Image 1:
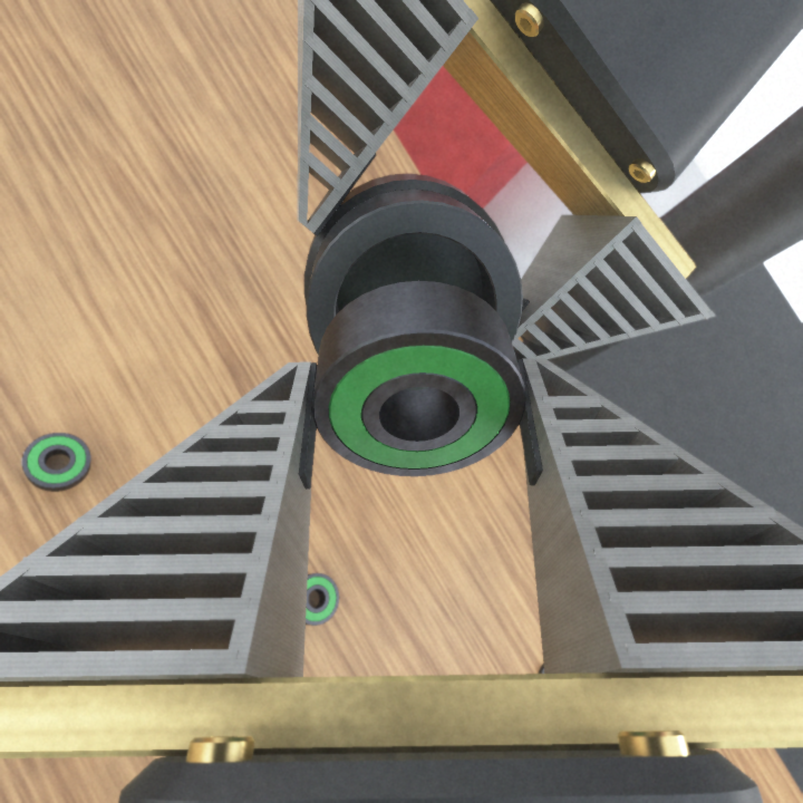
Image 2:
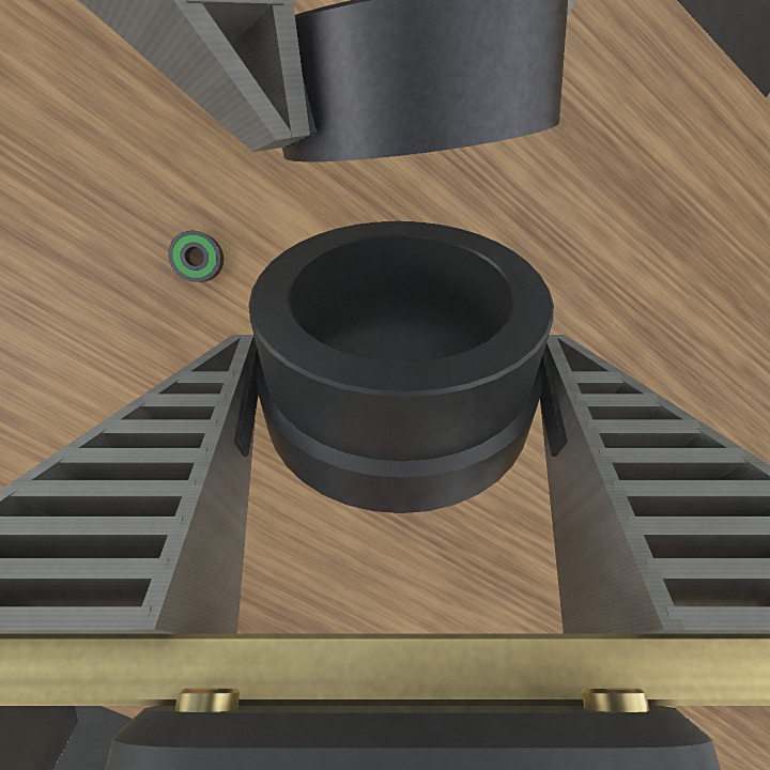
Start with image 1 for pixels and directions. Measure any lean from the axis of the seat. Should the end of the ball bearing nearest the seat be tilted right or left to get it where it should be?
left

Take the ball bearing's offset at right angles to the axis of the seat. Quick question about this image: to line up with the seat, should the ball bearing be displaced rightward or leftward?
It should be displaced rightward.

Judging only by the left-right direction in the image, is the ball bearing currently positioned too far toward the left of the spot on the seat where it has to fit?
Yes

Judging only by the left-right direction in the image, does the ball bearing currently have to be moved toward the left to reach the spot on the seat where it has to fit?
No

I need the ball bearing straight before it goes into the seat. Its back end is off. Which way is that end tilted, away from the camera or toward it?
Away from the camera.
